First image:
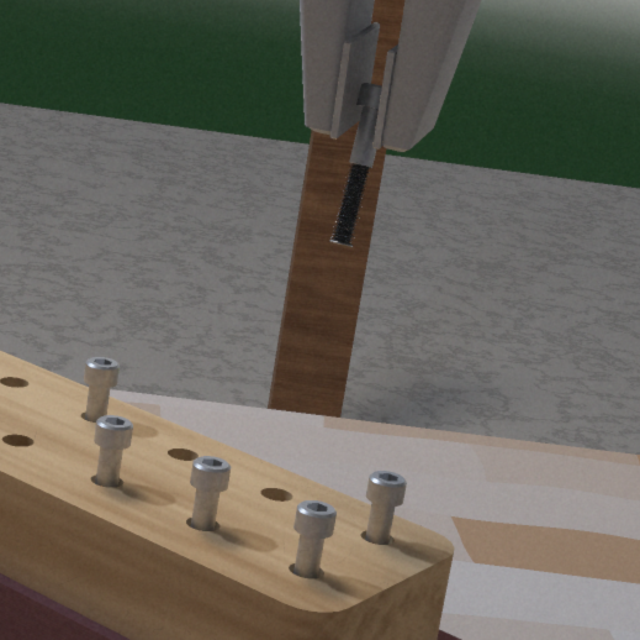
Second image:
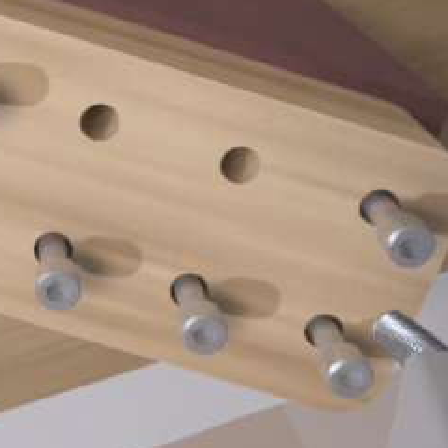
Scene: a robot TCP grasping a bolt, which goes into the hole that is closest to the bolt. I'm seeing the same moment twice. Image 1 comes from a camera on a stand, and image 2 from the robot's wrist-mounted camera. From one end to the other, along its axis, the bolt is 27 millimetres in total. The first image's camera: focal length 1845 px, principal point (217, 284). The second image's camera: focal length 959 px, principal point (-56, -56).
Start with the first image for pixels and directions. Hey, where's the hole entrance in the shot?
(276, 494)
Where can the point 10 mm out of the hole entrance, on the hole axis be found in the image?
(285, 440)
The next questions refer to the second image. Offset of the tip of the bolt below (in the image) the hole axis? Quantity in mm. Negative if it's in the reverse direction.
-4.6
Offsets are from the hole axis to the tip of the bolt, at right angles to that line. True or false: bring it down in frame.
True
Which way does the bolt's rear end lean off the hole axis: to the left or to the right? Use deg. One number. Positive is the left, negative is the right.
-1
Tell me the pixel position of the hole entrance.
(240, 165)
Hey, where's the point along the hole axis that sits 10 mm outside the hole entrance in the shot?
(259, 199)
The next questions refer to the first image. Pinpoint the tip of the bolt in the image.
(341, 244)
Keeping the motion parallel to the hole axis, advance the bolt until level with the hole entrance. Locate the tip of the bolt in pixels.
(300, 490)
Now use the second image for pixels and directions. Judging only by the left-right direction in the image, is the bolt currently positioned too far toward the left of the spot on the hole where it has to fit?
No
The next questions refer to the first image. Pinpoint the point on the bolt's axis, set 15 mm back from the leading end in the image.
(362, 155)
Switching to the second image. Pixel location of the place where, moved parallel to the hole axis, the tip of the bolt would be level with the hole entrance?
(262, 135)
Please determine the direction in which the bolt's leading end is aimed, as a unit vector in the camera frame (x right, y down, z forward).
[0.02, 0.02, 1.00]
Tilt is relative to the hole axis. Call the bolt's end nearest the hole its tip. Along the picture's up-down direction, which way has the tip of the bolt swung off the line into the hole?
Downward
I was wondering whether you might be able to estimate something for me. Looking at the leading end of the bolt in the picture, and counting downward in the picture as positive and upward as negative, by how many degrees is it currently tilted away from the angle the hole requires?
+13°
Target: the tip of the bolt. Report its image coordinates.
(393, 329)
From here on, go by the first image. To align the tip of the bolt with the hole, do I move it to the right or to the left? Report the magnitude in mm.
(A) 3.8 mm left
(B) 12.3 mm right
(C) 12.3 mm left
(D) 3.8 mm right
A
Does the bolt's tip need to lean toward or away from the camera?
It needs to lean away from the camera.
